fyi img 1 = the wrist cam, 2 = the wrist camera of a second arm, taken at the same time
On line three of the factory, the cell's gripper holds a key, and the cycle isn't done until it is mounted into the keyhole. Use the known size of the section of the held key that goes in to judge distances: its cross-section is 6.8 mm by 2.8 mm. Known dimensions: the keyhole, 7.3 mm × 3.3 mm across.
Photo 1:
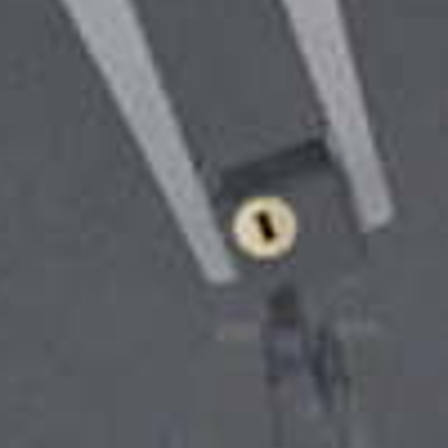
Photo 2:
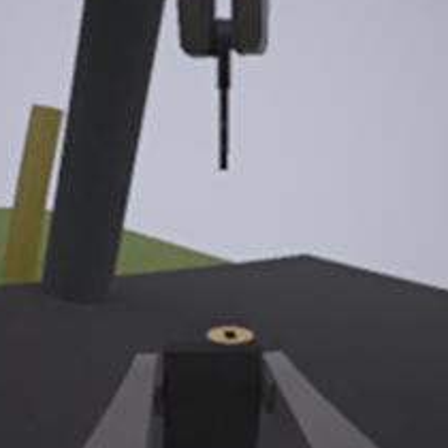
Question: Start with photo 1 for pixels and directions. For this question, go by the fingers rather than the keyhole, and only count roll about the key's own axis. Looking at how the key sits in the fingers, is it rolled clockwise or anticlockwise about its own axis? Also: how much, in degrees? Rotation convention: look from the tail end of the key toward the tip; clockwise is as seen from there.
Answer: Unclear from this view: probably between 6° clockwise and 29° anticlockwise. A closer look or another angle would help.

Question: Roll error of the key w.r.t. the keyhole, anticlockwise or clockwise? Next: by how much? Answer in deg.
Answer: Can't tell exactly from this view: somewhere between 15° clockwise and 20° anticlockwise. A closer look or another angle would help.
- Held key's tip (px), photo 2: (223, 170)
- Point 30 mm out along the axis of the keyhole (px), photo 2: (232, 229)
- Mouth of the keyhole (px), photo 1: (265, 227)
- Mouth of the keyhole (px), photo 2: (230, 334)
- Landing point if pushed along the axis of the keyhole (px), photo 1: (277, 226)

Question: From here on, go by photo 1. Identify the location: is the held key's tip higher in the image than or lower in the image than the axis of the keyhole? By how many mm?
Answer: 0.2 mm higher
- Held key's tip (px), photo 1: (289, 291)
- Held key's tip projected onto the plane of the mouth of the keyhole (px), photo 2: (221, 334)
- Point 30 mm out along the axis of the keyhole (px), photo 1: (271, 266)
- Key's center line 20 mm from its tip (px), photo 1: (294, 330)
